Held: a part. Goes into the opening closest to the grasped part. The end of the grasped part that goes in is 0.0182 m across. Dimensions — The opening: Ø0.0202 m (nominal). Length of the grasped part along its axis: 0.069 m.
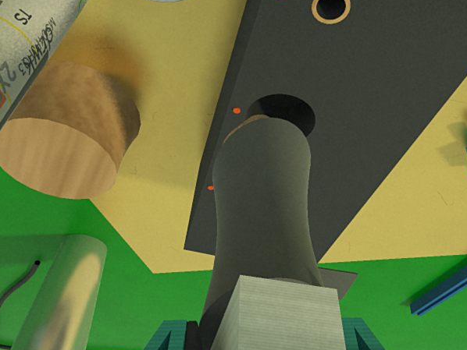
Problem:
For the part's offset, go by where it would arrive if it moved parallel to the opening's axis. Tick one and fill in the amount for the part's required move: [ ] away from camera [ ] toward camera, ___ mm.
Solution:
Away from camera, 11 mm

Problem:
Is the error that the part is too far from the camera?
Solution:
No

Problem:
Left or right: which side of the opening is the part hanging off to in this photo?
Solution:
left

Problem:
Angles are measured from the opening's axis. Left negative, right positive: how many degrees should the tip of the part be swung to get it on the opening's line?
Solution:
4°

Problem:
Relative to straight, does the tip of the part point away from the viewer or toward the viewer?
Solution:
away

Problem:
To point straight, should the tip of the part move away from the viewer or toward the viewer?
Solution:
toward

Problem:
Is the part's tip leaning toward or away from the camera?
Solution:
It's leaning away from the camera.
